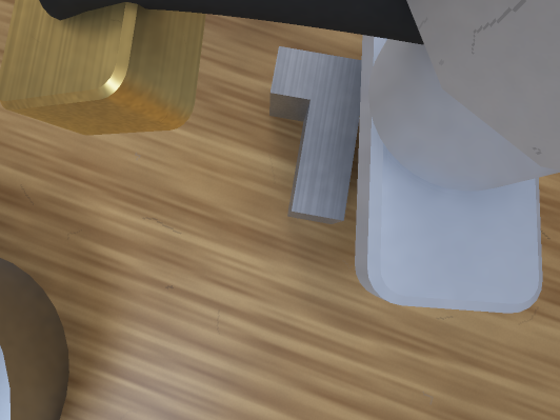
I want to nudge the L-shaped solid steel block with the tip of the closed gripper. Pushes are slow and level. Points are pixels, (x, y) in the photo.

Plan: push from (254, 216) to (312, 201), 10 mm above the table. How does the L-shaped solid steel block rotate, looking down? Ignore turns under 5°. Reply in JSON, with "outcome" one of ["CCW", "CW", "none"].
{"outcome": "CCW"}
